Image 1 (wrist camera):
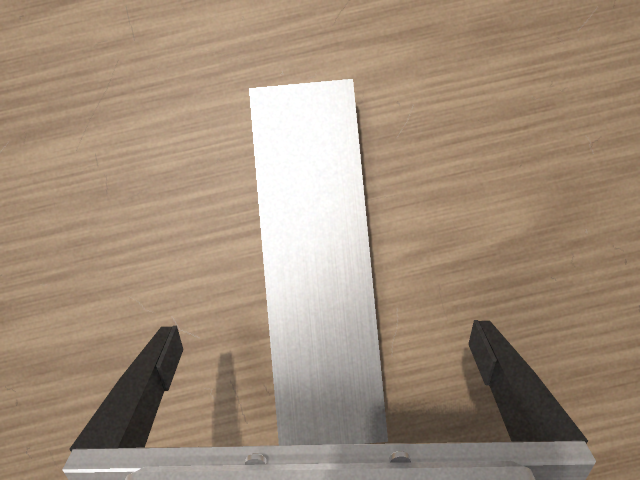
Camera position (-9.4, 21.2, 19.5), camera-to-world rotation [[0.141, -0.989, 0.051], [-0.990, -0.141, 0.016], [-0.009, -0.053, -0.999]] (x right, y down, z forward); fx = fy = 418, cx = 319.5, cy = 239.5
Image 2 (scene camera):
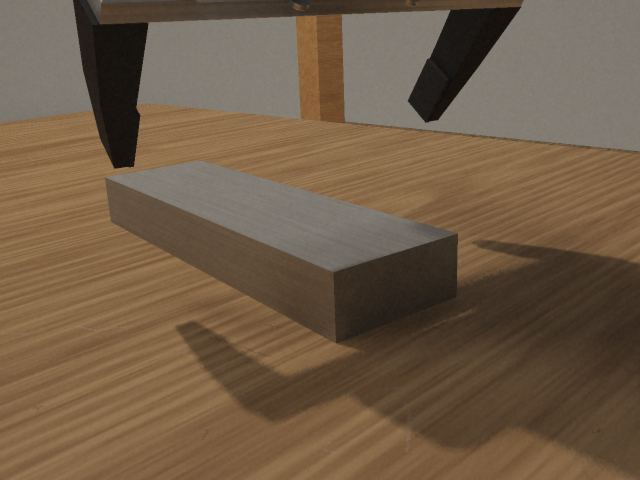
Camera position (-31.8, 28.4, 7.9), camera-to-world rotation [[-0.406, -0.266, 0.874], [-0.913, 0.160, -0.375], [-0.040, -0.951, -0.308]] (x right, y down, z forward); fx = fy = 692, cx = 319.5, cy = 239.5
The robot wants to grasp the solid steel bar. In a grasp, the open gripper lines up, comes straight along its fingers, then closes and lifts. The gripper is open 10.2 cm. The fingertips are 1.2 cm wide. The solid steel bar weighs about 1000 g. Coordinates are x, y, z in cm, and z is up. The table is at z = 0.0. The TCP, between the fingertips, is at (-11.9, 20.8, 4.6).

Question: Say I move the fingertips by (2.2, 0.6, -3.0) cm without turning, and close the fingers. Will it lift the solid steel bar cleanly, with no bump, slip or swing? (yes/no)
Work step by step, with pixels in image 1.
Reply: Open fingertips: (198, 270) and (437, 265)
Their height above the table: 1.6 cm
Way in: clear.
The fingers overlap it by 0.8 cm from their tips.
Width at the pads: 4.5 cm
Once gripped, the pads press on it about 5° from head-on.
Weight: about 1000 g
Center of mass: (317, 260)
The pads can hold that.
Answer: yes

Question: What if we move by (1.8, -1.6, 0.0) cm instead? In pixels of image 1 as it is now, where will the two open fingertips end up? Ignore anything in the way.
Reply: (233, 291) and (522, 286)

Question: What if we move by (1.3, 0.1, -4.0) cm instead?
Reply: (213, 293) and (441, 288)

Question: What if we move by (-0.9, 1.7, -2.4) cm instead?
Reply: (157, 342) and (407, 337)
